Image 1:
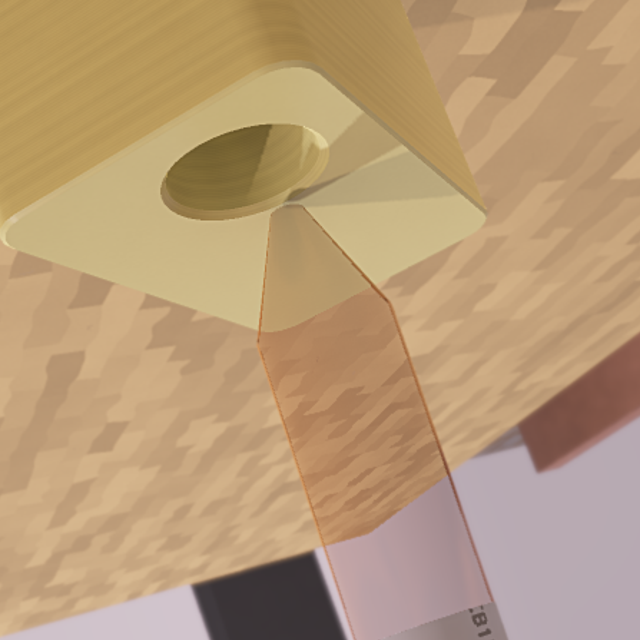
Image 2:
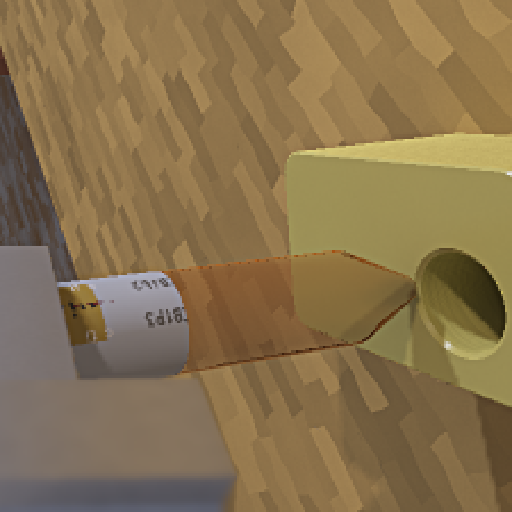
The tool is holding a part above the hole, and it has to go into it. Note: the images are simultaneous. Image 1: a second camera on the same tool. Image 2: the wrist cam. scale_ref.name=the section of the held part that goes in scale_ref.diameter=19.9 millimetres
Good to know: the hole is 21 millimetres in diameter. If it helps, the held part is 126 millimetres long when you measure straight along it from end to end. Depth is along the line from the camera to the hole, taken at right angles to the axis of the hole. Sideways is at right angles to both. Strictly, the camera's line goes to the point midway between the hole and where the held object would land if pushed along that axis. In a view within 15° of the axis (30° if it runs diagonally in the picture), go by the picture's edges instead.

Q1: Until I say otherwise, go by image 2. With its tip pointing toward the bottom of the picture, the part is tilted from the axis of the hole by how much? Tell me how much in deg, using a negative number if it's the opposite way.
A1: 2.3

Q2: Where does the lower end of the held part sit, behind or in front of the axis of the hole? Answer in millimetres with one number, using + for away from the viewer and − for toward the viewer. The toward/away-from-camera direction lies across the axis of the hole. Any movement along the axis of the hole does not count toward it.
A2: 10

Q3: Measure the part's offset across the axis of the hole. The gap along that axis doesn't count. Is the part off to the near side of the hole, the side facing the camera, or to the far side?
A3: far

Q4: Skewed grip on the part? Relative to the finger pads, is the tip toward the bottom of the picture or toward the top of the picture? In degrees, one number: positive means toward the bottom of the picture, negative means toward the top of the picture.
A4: 2.3

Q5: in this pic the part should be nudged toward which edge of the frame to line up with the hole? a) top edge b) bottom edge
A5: b

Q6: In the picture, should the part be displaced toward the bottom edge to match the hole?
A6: Yes
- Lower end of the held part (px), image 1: (287, 212)
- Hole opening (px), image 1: (247, 174)
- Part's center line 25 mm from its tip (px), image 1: (341, 373)
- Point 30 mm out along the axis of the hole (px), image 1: (323, 378)
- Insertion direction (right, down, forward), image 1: [-0.37, -0.92, 0.14]
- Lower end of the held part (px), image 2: (408, 287)
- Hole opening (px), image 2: (457, 302)
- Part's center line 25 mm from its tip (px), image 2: (317, 300)
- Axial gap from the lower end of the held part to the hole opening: 2 mm
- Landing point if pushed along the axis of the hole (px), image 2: (414, 286)
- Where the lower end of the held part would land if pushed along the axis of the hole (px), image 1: (283, 202)
